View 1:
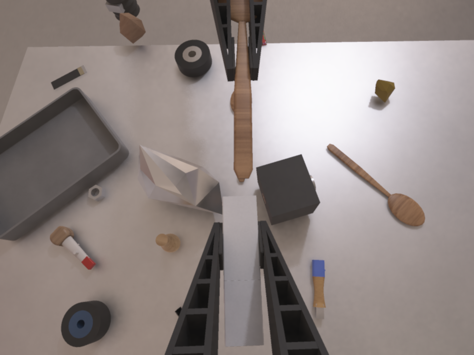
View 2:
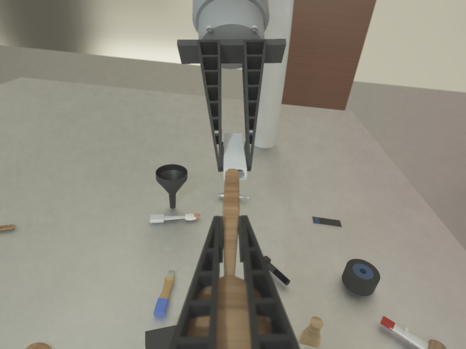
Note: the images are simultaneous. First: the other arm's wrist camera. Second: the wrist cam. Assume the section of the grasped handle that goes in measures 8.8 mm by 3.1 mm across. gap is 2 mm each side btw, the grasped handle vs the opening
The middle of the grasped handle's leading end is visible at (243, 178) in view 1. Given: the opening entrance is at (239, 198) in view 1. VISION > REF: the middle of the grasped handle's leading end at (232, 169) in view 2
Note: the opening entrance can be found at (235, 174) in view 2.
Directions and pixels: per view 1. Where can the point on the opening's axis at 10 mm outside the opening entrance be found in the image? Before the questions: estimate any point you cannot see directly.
(238, 177)

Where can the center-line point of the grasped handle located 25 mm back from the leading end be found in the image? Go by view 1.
(243, 127)

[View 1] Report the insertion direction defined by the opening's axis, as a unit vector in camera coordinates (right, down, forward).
[0.03, 0.95, -0.30]

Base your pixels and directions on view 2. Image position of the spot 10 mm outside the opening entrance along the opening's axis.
(235, 181)

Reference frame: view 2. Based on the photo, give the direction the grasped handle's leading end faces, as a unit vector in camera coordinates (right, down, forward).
[0.00, -0.48, 0.88]

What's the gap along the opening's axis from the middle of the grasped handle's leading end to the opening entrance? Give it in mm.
8 mm

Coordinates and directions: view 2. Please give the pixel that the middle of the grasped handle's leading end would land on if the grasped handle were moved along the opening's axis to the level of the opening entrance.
(231, 164)

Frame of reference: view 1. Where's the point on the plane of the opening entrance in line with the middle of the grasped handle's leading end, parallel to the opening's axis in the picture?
(244, 194)

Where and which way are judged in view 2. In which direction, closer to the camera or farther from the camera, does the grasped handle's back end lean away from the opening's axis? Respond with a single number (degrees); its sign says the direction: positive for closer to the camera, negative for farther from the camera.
1

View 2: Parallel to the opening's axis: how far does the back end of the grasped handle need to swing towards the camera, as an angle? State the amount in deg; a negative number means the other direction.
-1

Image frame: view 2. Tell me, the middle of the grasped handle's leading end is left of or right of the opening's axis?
left

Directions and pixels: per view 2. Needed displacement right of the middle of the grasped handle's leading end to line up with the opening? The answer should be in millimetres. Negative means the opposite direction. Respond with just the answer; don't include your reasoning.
2

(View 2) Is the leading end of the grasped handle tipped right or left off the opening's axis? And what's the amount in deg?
2° right

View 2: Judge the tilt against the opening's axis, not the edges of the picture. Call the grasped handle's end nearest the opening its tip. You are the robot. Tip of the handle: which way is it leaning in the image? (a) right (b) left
a

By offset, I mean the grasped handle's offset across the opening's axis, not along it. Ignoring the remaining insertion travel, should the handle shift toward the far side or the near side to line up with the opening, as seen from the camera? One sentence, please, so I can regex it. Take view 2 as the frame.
It should shift toward the far side.

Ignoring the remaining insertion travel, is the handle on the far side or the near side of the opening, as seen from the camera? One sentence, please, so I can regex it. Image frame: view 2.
It is on the near side.
